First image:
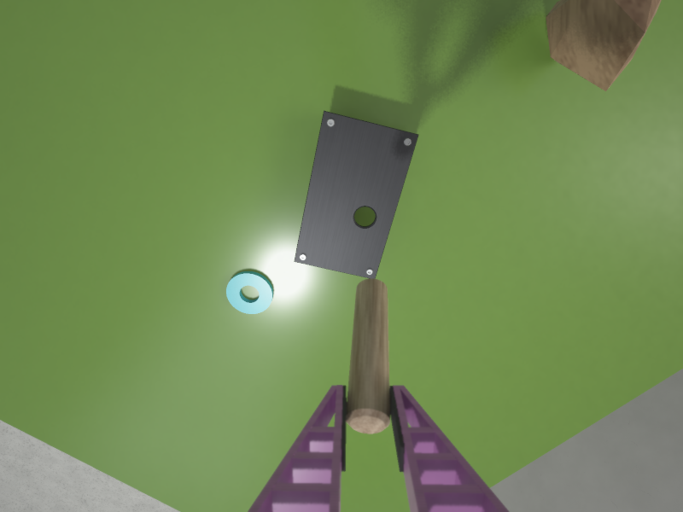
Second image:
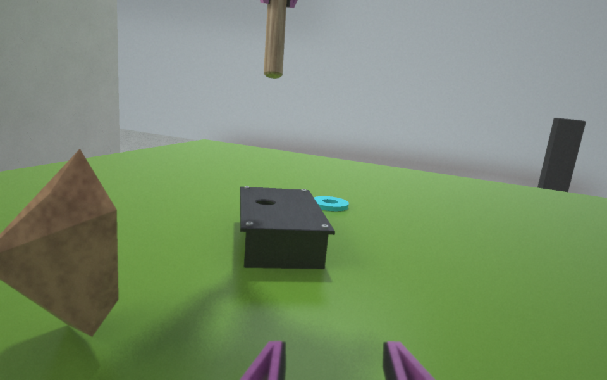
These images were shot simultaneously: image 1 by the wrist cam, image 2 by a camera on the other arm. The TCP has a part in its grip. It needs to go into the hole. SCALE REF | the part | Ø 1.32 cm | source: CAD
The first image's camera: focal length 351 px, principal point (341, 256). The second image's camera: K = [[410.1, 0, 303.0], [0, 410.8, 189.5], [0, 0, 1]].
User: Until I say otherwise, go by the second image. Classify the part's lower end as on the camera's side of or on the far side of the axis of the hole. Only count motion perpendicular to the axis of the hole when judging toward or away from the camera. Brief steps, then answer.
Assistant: The second image: tip at (273, 76), hole at (265, 201)
The first image: tip at (371, 288), hole at (364, 217)
Let g be the gap along the axis, d the offset away from the second image's camera, and s the offset to the right in the second image
s ≈ -0.9 mm
In the second image it looks 86.8 mm out along the axis: 0.96 g + 0.28 d = 86.8
In the first image it looks 29.8 mm out along the axis: 0.29 g + 0.85 d - 0.43 s = 29.8
Solving: g = 89.2 mm, d = 4.2 mm
Answer: far side

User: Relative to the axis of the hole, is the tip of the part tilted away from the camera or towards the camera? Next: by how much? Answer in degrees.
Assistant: 16° towards

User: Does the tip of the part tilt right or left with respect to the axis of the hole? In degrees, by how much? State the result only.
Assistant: 1° right
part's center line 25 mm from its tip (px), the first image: (370, 334)
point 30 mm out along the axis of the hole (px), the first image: (367, 232)
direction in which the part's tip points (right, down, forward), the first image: [0.09, -0.61, 0.79]
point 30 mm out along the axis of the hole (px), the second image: (268, 161)
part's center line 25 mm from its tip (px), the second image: (275, 40)
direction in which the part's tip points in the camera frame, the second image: [-0.05, 1.00, -0.02]
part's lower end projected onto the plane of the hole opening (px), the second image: (264, 200)
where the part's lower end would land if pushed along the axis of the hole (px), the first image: (363, 224)
